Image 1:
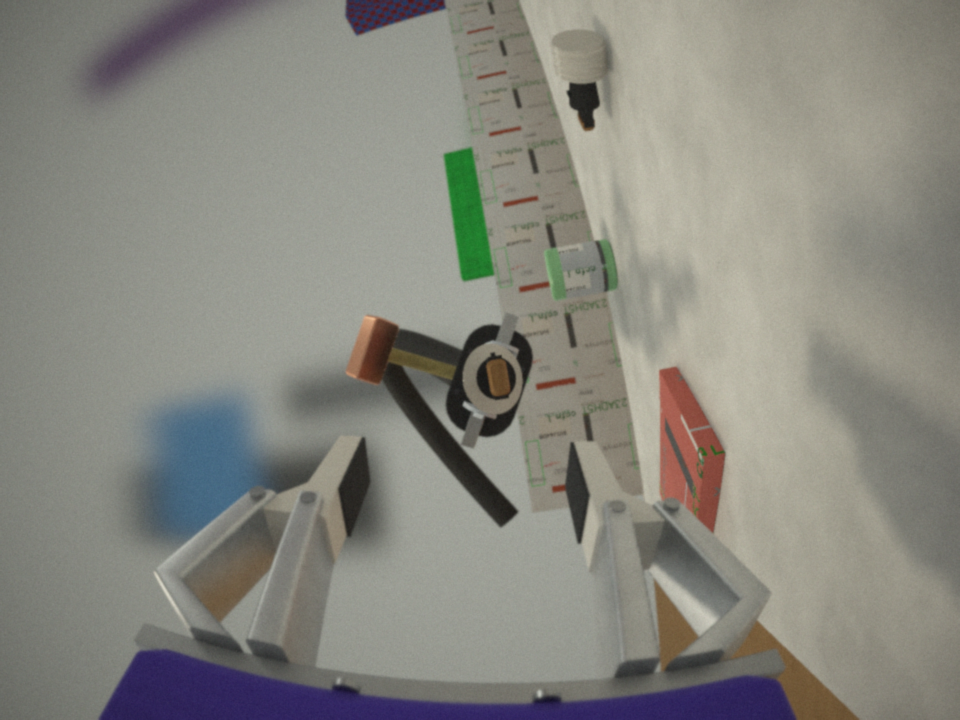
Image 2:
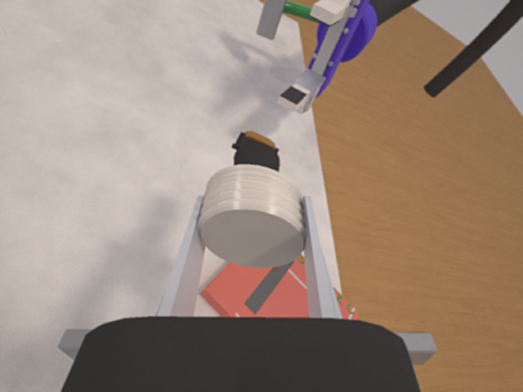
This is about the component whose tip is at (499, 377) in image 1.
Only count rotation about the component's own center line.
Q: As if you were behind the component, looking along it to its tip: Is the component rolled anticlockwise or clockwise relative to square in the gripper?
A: Clockwise
